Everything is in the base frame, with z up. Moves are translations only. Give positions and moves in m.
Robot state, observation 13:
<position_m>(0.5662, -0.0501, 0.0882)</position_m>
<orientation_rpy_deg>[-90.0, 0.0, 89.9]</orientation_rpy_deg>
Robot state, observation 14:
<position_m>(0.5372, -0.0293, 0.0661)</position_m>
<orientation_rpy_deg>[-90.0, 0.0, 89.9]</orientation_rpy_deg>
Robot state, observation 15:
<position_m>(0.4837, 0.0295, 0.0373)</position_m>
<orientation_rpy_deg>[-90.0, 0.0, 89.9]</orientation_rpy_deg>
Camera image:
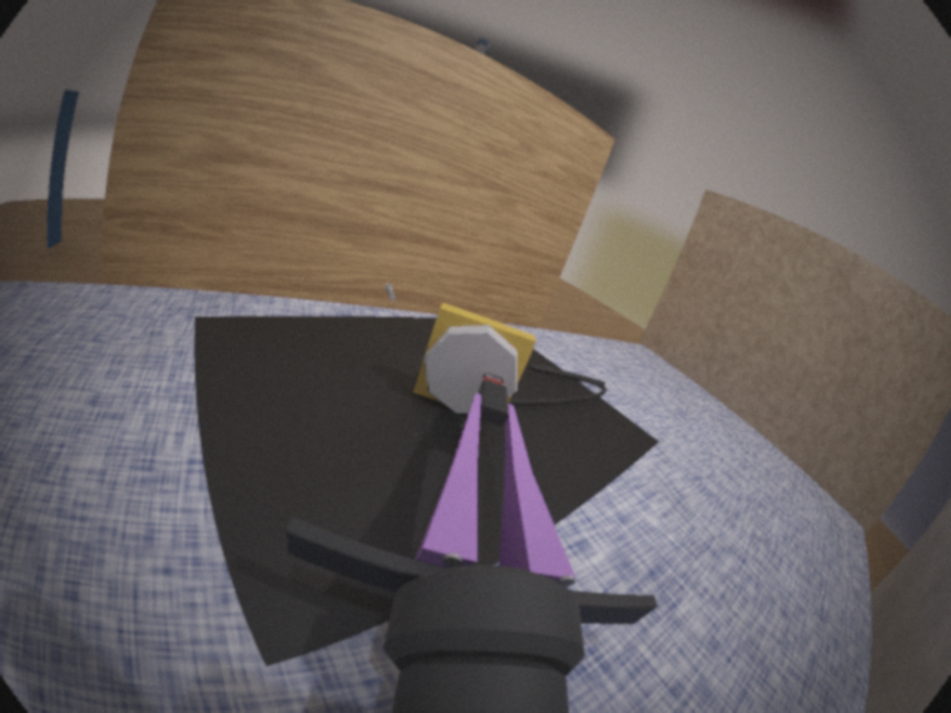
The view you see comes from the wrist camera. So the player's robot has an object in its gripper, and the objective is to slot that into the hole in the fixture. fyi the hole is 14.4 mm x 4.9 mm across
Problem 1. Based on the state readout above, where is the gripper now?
(0.4837, 0.0295, 0.0373)
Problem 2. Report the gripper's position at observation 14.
(0.5372, -0.0293, 0.0661)
